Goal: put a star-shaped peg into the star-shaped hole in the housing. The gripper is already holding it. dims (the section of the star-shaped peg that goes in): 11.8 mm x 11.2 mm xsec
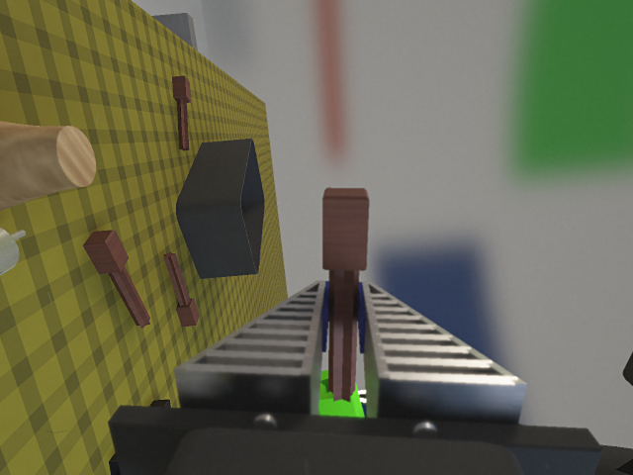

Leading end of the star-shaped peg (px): (341, 393)
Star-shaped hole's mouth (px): (333, 382)
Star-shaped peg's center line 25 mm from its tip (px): (342, 344)
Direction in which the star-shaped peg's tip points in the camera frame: [0.01, 0.94, 0.33]
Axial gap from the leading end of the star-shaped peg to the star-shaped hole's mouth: 1 mm
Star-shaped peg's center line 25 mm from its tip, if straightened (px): (329, 346)
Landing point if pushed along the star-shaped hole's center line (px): (342, 396)
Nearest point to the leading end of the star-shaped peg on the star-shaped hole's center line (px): (333, 380)

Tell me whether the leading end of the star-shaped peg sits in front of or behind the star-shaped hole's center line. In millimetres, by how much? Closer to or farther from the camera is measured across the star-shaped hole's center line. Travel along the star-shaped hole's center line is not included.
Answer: 9 mm in front

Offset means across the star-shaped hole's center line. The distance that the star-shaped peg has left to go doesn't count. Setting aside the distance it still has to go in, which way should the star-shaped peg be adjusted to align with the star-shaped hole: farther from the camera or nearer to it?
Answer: Farther

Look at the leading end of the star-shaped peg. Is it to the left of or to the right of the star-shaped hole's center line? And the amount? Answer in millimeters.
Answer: 2 mm right

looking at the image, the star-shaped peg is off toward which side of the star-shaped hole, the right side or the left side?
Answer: the right side

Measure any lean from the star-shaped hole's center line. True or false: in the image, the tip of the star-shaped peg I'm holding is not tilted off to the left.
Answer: False
